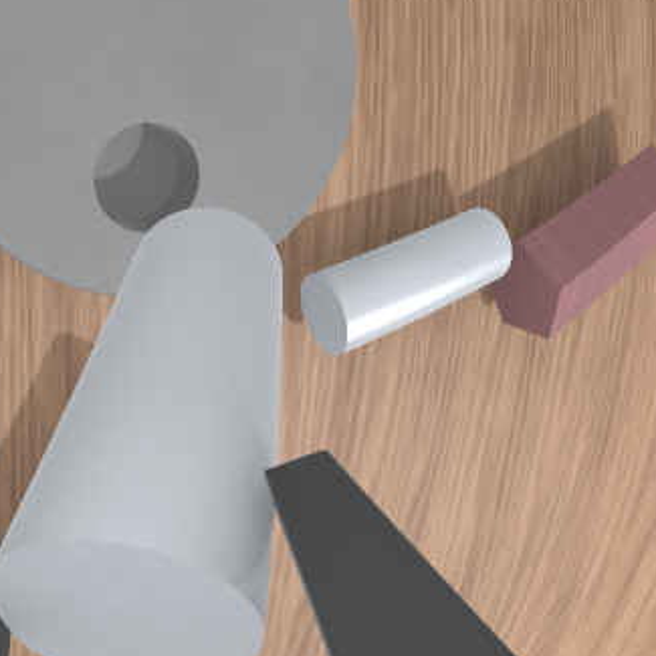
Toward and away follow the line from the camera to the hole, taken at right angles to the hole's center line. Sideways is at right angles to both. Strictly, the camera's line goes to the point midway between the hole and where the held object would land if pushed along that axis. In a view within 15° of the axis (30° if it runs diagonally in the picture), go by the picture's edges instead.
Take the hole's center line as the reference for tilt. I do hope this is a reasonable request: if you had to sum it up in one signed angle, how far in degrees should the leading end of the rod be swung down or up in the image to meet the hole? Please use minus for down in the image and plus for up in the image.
-25°
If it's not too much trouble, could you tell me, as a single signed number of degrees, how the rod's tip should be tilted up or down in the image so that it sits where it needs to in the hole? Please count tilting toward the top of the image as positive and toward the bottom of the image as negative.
-25°
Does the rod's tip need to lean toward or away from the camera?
It needs to lean toward the camera.
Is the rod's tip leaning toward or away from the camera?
It's leaning away from the camera.
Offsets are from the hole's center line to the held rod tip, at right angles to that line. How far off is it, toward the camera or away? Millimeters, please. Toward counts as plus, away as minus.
+1.1 mm
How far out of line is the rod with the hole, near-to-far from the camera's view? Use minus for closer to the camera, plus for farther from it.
-1.1 mm
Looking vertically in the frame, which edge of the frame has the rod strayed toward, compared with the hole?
The bottom edge
